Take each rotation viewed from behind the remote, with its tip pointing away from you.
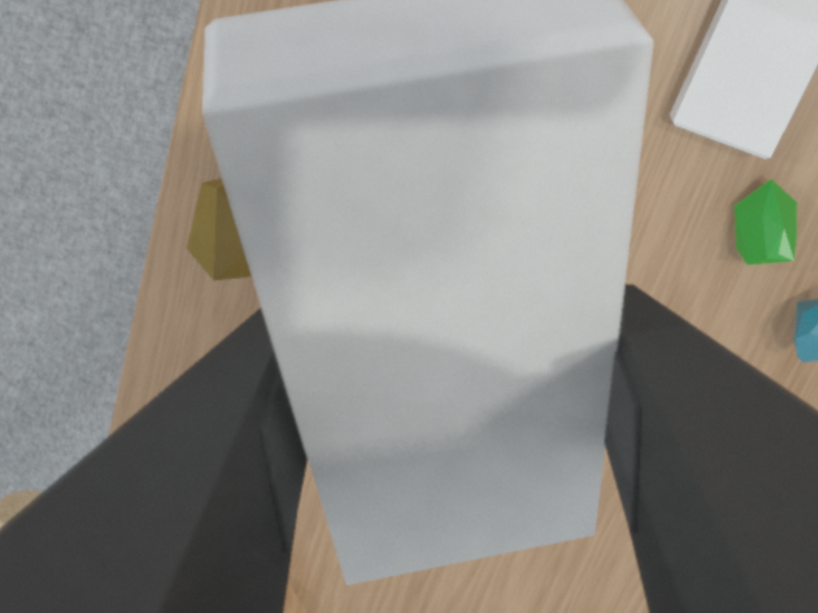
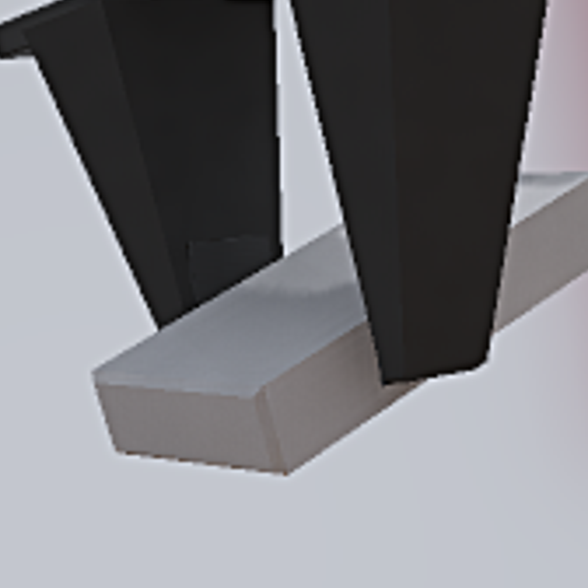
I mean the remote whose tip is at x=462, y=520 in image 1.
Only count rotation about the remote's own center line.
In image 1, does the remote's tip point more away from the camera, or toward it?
Away
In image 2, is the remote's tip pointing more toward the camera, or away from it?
Toward
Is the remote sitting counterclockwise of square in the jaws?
Yes
